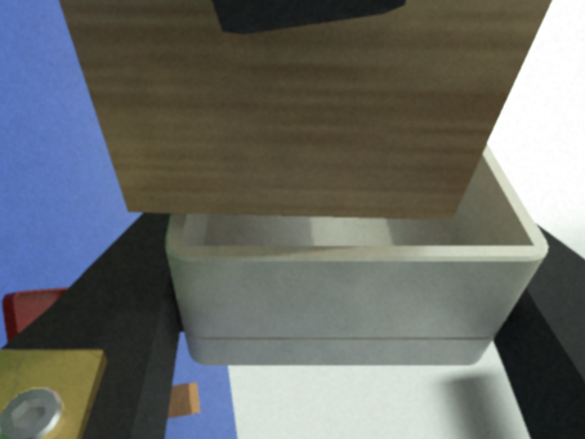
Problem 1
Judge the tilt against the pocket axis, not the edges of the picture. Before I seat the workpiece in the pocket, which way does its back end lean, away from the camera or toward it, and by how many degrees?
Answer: Toward the camera, by 5 degrees.
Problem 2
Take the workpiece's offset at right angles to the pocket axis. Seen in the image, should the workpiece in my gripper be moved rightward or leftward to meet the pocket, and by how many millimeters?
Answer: Rightward, 7.2 mm
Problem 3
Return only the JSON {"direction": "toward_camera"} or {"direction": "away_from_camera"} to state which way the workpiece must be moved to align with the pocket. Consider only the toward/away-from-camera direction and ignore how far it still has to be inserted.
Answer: {"direction": "away_from_camera"}
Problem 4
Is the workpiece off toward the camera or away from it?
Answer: toward
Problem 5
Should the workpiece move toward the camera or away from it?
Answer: away
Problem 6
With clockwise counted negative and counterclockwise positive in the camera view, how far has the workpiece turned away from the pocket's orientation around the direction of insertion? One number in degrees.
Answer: -2°
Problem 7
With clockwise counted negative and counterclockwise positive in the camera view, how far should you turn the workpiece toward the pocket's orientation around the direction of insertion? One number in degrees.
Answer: +2°
